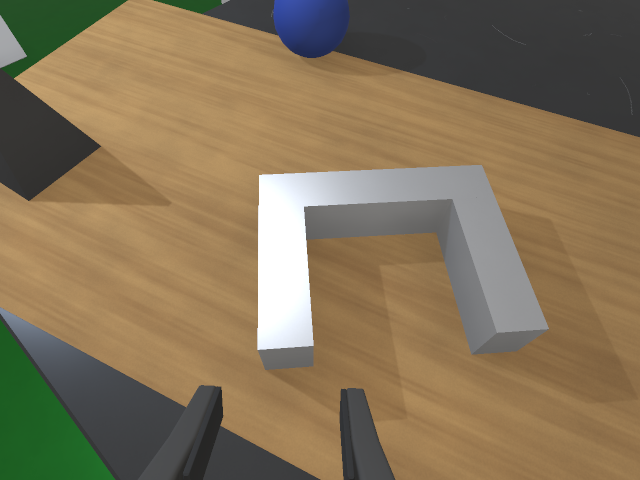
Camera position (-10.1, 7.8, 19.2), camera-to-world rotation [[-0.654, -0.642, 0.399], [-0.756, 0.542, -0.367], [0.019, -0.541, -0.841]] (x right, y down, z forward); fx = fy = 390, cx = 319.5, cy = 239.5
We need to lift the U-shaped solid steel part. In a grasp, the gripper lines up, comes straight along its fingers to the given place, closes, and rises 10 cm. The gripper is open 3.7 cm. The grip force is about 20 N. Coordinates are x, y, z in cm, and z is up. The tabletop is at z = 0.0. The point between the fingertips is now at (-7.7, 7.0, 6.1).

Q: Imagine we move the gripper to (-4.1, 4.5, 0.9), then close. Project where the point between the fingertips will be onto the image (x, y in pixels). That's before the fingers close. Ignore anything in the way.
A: (283, 326)

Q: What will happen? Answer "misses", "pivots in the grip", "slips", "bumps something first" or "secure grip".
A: pivots in the grip
